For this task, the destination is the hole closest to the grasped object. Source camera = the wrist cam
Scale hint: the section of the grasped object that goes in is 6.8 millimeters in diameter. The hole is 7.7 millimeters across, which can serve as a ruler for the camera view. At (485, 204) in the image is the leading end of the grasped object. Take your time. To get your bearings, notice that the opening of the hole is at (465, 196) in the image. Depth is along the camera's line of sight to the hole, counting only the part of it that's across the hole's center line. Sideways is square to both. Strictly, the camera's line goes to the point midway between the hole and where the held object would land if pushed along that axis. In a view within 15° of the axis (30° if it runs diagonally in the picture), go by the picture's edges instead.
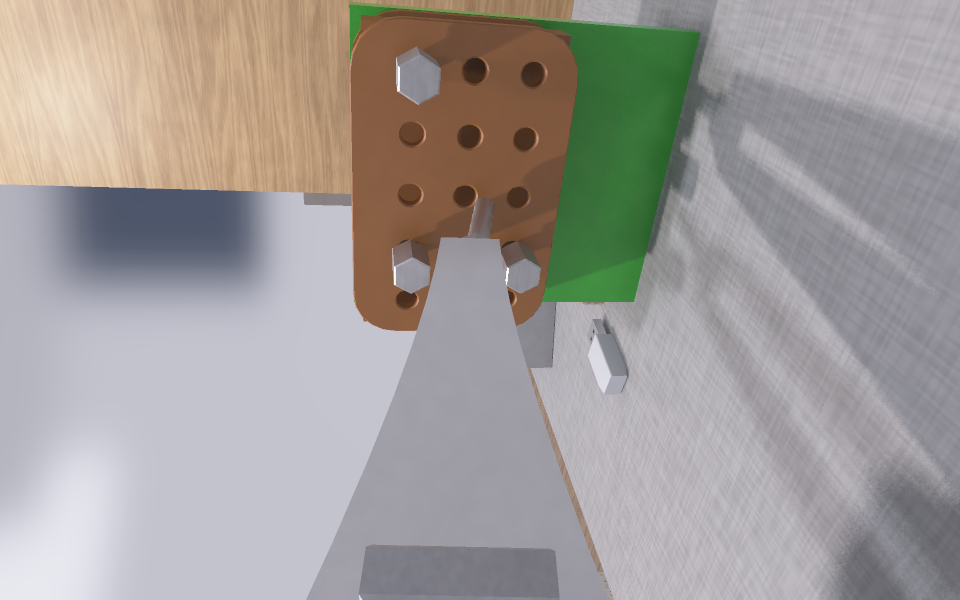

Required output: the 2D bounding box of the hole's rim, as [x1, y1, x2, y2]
[454, 186, 476, 207]
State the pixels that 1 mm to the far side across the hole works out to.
2.7
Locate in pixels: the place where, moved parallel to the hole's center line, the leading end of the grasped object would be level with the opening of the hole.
(482, 197)
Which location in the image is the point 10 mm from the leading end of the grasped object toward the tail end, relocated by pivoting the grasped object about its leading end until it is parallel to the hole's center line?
(490, 215)
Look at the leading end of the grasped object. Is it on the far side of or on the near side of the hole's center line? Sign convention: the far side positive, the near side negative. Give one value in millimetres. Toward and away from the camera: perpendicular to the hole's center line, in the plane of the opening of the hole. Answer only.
3
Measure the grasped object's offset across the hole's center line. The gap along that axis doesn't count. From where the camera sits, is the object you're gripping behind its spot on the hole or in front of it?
Behind
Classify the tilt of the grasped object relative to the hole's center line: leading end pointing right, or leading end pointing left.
Right
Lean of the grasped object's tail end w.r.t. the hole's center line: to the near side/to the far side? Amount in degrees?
9° to the far side
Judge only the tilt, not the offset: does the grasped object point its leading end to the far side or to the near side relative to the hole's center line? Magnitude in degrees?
9° to the near side
